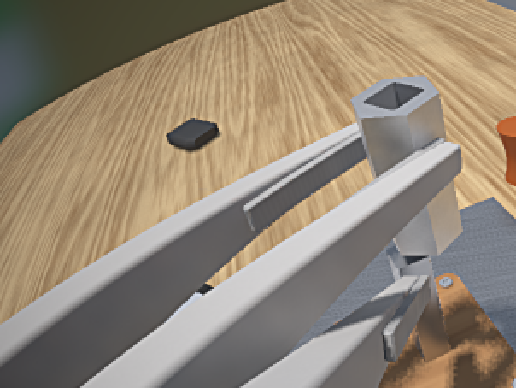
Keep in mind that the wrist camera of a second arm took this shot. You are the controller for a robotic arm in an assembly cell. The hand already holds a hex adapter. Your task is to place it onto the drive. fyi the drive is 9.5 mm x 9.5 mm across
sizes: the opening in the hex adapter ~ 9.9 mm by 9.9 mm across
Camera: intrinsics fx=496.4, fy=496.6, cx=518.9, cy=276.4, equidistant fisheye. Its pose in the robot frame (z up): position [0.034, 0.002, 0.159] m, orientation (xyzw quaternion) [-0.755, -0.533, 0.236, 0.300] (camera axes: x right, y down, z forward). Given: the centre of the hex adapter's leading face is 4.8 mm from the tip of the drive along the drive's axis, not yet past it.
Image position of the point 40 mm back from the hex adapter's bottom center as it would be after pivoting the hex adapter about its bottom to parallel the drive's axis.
x=398, y=92
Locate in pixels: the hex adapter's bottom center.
x=425, y=232
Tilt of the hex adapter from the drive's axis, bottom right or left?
Right
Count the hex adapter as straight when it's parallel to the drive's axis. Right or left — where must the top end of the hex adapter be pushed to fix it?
It must be pushed to the right.
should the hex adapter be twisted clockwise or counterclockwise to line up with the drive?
clockwise
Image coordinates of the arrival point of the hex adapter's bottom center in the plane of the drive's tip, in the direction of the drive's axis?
x=428, y=245
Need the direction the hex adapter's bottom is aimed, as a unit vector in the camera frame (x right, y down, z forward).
[0.05, 0.65, 0.76]
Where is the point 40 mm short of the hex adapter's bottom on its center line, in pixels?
x=394, y=99
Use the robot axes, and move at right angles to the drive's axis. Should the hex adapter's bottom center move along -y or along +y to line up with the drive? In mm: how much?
-y, 6.0 mm
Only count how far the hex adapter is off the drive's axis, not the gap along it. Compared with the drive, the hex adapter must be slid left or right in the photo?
Left
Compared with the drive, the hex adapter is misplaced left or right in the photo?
Right
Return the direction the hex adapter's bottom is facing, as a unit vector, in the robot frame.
[-0.07, 0.03, -1.00]
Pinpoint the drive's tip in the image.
x=407, y=252
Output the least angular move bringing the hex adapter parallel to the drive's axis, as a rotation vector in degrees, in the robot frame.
[-2, -4, 0]
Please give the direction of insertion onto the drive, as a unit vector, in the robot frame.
[0.00, 0.00, -1.00]
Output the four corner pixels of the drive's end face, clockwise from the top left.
x=385, y=249, x=416, y=236, x=430, y=255, x=397, y=269
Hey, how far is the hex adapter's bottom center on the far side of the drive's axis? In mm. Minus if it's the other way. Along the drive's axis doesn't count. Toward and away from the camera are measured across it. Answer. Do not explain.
0.6
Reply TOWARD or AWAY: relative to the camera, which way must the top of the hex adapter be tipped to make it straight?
AWAY
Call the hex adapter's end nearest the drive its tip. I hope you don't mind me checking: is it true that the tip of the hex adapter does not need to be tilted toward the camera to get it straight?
No
